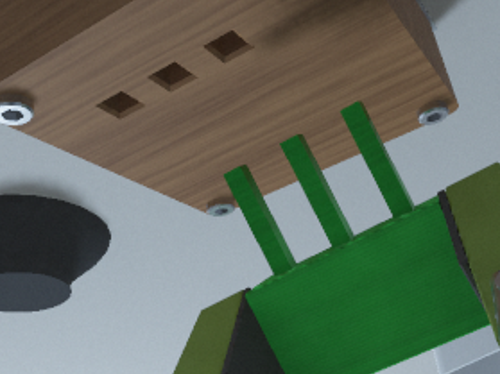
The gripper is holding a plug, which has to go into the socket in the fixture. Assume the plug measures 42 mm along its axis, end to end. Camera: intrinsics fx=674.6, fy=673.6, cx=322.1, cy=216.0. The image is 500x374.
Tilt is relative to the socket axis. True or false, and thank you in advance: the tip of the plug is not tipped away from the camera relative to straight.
True
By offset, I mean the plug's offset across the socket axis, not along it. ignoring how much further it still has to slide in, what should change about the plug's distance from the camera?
make it closer
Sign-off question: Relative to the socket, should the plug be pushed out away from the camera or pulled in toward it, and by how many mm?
In toward the camera, 3.8 mm
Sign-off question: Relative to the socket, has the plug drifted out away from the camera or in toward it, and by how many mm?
Out away from the camera, 3.8 mm
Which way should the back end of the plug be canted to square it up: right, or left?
It should be canted left.
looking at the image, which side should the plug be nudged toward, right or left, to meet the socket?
left
